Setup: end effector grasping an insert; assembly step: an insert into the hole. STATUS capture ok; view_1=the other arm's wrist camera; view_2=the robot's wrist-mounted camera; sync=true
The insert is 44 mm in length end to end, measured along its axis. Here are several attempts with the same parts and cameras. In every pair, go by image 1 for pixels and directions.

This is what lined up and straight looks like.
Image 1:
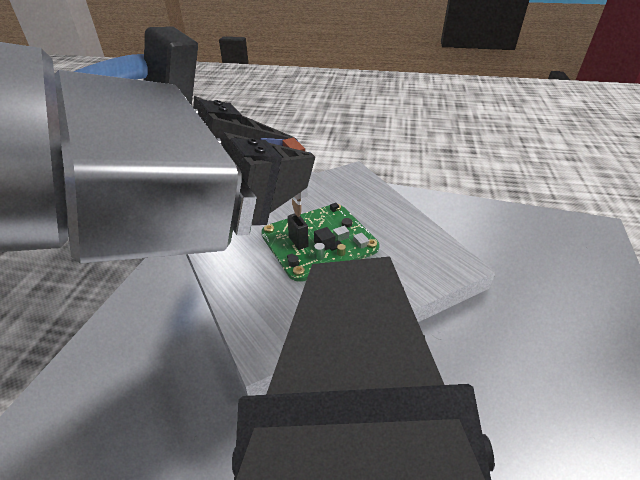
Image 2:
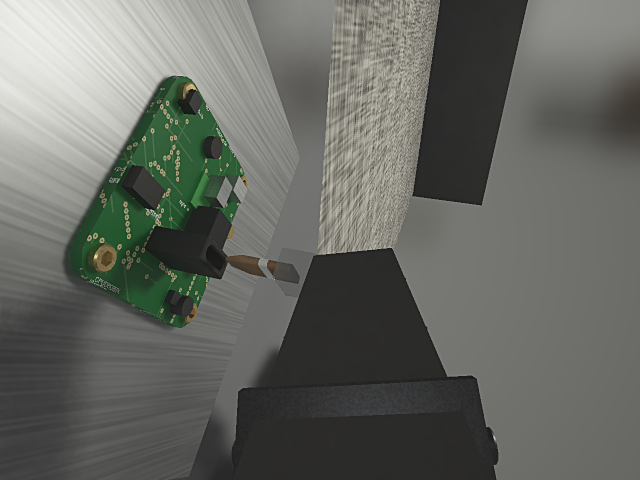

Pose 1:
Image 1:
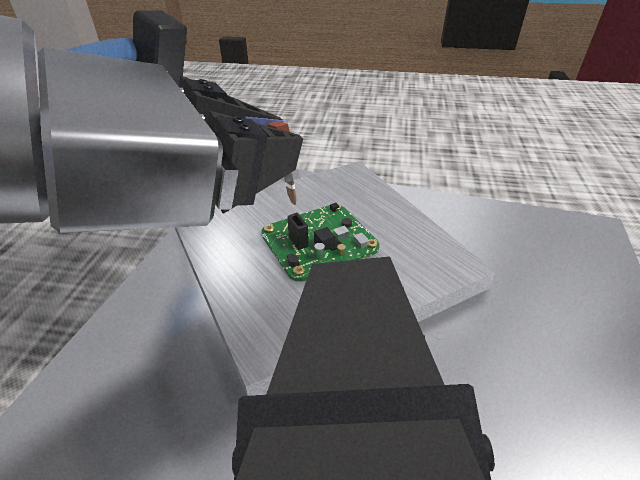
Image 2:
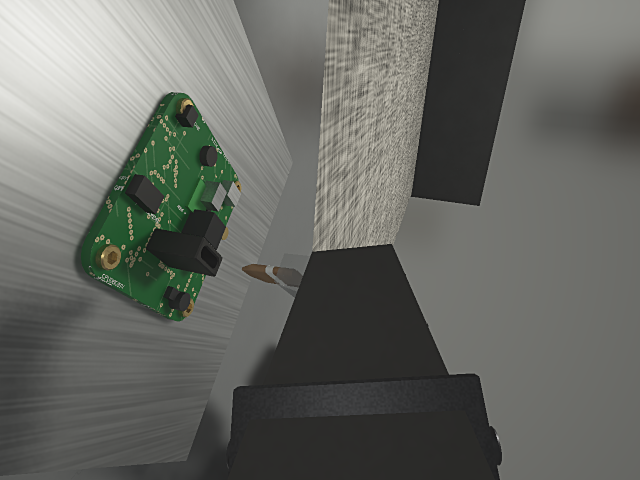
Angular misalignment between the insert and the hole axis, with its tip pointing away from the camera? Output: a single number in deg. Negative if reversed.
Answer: -14
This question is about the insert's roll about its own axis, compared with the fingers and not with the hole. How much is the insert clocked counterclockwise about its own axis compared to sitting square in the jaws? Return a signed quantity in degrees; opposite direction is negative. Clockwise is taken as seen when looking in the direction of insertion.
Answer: 0
